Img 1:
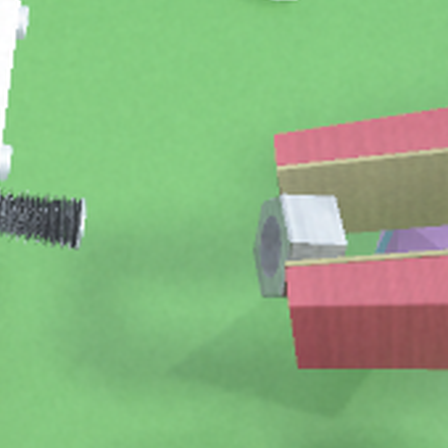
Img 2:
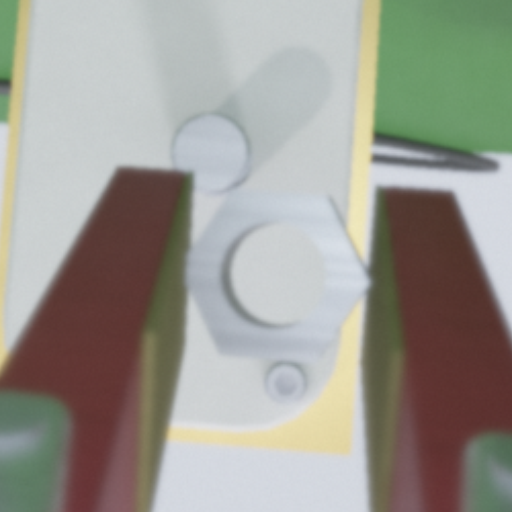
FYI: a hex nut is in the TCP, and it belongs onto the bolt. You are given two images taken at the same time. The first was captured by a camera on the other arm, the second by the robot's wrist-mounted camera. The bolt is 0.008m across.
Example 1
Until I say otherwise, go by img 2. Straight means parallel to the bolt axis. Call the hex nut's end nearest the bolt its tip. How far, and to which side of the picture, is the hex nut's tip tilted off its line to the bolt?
5° to the right
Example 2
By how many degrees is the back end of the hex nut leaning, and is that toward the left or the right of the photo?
5°, toward the left.
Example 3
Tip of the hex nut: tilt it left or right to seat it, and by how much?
Left by 5°
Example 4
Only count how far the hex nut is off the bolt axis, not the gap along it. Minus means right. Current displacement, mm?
-7 mm
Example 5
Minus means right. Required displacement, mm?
7 mm
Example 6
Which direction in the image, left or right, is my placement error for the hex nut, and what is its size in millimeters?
Right, 7 mm
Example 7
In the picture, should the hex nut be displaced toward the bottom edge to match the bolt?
No
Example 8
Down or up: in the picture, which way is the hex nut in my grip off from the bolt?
down
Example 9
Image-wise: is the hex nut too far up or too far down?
Too far down
